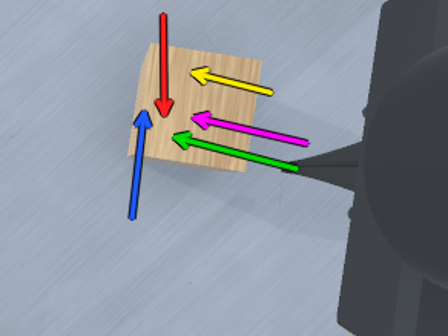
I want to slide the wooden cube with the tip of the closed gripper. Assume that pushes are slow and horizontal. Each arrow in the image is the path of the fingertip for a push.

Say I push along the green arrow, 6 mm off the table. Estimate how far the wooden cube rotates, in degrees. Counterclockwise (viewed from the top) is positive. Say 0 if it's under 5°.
-23
